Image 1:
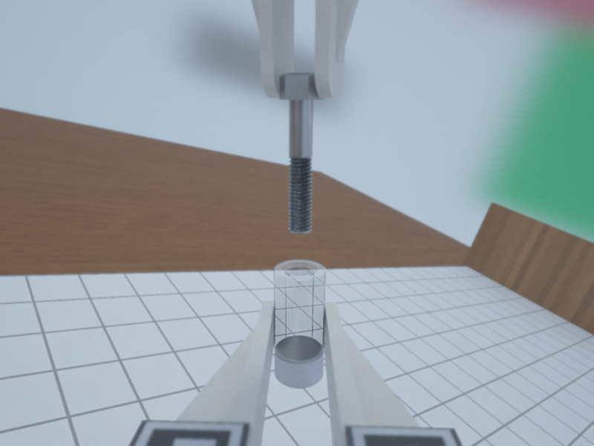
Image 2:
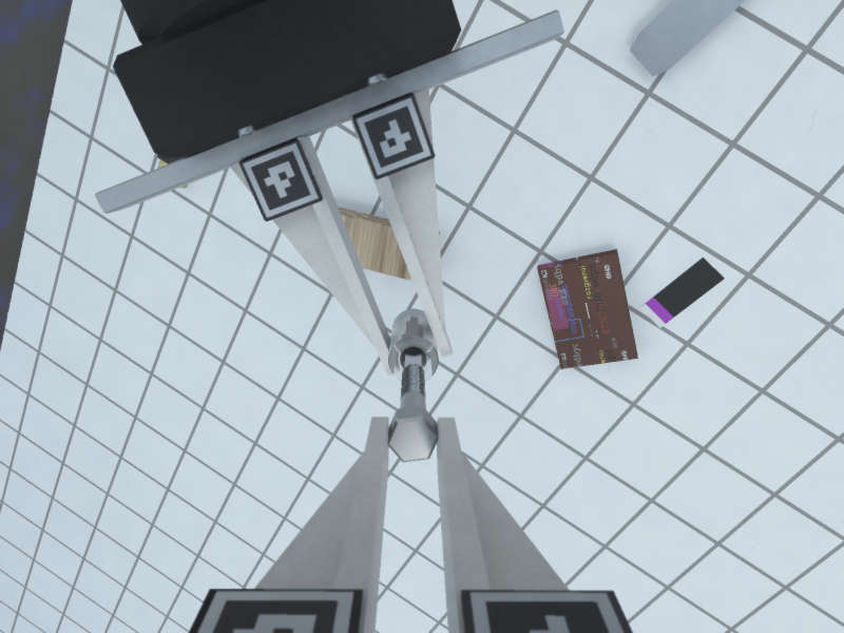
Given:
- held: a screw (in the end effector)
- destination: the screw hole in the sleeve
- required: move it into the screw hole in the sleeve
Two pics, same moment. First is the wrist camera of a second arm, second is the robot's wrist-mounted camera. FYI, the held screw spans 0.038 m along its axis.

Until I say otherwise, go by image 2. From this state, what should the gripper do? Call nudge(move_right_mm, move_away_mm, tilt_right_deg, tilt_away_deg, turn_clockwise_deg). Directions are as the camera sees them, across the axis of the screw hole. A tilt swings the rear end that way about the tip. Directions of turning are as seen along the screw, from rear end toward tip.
nudge(0.0, 0.0, 0, 0, 0)
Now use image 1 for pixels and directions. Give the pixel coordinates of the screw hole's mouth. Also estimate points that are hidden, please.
[299, 268]
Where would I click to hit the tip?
[300, 230]
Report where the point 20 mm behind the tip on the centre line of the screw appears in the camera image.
[300, 152]
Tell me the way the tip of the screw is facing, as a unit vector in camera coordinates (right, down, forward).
[0.00, 0.96, 0.28]
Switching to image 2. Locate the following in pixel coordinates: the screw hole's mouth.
[413, 360]
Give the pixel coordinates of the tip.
[413, 374]
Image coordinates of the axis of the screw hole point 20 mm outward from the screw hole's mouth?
[413, 387]
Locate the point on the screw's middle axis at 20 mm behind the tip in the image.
[413, 404]
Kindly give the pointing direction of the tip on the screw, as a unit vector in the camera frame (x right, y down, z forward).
[0.00, -0.26, 0.97]
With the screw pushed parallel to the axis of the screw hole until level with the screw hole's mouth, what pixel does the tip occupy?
[413, 360]
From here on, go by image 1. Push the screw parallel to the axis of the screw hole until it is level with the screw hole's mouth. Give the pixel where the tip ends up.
[299, 268]
